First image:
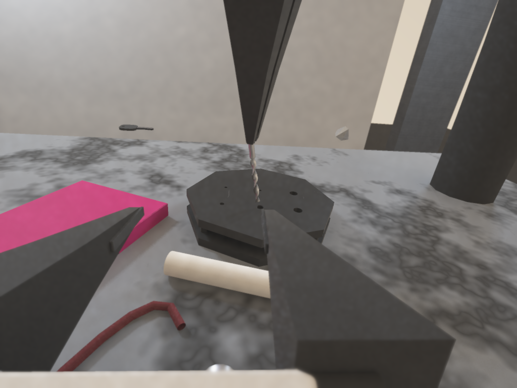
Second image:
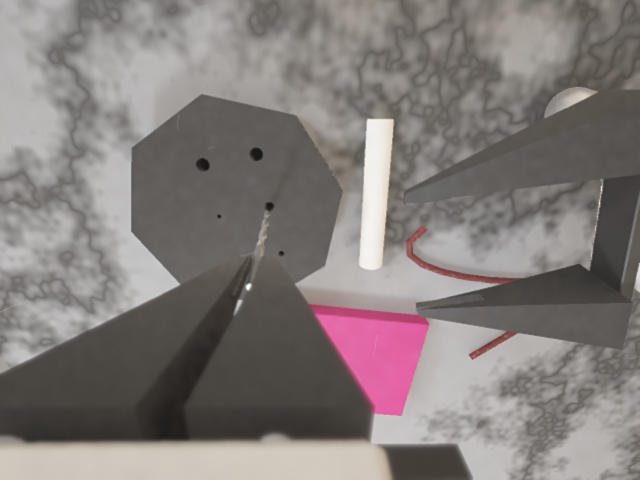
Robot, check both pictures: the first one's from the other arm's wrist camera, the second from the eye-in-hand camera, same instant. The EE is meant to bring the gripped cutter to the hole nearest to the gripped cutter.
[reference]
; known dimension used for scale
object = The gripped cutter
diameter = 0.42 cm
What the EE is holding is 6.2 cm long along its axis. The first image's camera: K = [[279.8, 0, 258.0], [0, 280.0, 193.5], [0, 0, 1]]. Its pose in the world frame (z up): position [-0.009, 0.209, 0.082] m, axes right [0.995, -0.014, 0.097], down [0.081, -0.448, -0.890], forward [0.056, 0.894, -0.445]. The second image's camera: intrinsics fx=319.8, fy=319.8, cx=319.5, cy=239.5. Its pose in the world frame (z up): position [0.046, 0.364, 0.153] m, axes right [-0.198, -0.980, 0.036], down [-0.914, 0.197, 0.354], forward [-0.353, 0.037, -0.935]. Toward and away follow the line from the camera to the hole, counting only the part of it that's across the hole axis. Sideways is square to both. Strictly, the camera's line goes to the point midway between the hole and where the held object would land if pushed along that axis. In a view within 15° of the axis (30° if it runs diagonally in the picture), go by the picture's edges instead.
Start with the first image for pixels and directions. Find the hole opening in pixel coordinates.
[260, 207]

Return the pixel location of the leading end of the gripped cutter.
[257, 201]

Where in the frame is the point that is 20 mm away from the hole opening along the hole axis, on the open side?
[262, 183]

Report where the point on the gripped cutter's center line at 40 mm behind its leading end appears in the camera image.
[251, 149]

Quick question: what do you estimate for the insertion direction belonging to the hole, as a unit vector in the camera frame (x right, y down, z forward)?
[-0.10, 0.89, 0.44]

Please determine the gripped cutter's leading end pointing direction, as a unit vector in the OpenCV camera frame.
[0.10, 0.91, 0.41]

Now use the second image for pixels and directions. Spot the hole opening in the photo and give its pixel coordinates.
[269, 206]

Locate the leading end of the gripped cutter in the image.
[268, 213]

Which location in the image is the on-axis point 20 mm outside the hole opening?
[265, 217]

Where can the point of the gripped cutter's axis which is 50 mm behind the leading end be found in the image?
[255, 268]

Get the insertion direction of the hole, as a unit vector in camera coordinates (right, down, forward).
[-0.04, -0.35, 0.93]

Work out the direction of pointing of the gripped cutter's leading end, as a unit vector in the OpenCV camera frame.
[-0.03, -0.53, 0.85]

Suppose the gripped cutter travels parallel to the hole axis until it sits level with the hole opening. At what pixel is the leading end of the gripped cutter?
[269, 211]

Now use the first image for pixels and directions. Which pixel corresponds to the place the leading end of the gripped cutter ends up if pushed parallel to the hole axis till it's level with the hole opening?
[256, 206]

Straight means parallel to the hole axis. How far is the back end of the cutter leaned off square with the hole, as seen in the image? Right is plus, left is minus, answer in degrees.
-11°

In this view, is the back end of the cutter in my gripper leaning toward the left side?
Yes

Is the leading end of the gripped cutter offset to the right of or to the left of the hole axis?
Left

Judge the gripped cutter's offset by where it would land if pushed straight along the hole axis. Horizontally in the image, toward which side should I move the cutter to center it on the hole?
The right.

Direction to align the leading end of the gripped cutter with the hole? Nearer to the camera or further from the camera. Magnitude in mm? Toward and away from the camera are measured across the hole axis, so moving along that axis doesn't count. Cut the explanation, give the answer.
Nearer, 0.6 mm

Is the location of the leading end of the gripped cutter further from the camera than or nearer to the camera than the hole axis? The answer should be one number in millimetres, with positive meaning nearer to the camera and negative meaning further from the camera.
-0.6

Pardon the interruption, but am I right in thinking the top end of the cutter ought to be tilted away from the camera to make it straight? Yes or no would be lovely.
No

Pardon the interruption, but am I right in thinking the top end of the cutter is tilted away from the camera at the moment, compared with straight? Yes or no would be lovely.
Yes
